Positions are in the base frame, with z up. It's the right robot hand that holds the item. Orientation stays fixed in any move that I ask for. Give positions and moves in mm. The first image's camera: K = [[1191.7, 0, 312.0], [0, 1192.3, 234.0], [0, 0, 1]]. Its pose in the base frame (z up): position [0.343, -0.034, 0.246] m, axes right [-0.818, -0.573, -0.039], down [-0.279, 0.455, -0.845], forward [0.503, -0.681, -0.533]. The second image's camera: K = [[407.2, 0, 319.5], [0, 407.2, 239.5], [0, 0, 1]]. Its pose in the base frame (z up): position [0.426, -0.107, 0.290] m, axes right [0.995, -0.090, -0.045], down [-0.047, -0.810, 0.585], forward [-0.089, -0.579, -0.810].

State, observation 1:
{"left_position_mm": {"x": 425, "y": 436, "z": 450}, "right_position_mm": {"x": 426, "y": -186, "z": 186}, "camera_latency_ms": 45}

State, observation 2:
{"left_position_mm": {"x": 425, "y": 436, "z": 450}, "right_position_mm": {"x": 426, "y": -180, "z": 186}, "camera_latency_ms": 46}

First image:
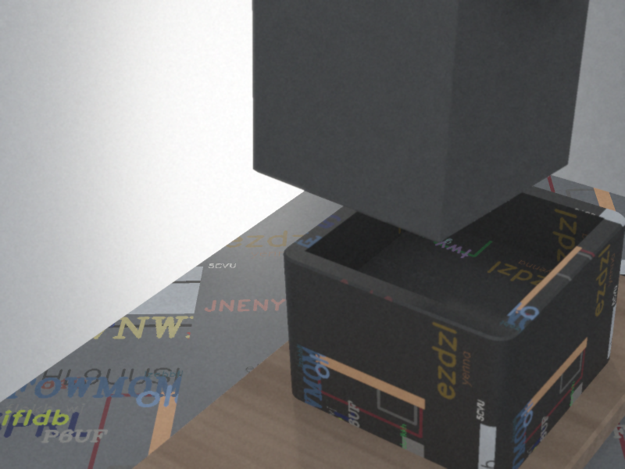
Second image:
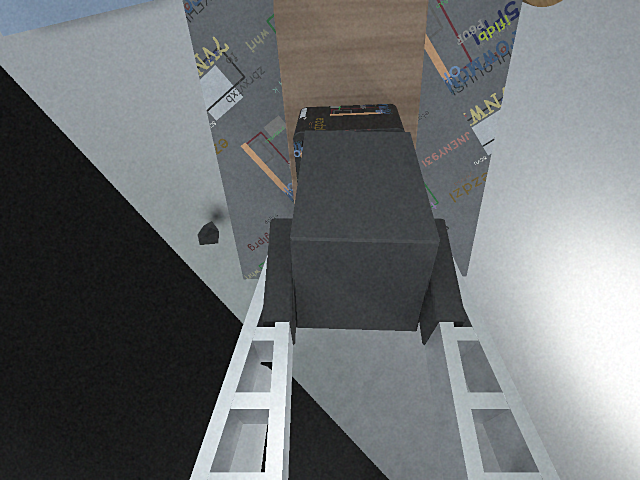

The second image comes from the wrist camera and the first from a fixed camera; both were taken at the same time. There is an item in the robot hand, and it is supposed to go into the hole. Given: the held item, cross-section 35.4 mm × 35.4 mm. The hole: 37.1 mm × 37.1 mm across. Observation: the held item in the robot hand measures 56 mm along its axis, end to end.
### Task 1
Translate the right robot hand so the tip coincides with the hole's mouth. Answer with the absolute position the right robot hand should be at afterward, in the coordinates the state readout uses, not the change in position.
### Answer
{"x": 424, "y": -191, "z": 169}
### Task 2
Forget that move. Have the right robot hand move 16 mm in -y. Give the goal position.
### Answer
{"x": 426, "y": -196, "z": 186}
